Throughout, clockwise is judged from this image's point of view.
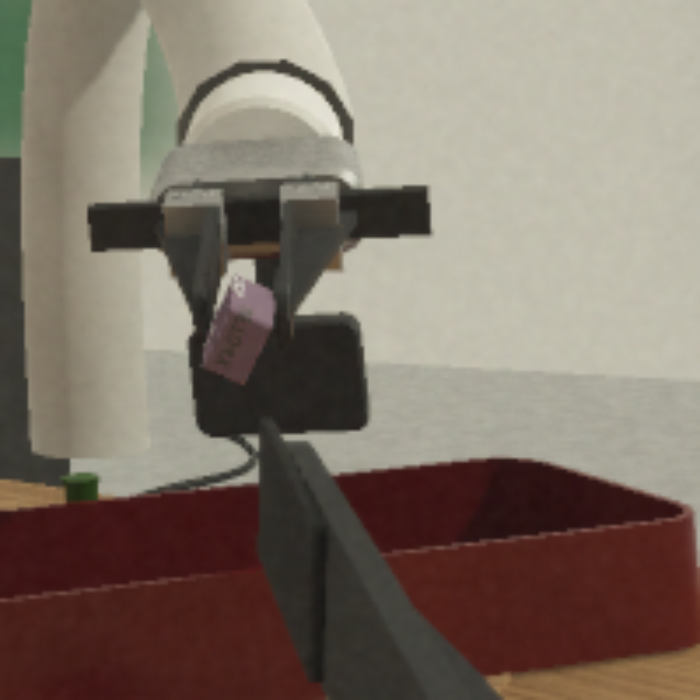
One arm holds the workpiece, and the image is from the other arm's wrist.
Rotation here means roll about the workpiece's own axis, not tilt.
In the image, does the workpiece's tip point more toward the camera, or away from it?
toward
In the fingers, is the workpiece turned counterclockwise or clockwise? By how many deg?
clockwise, 29 degrees
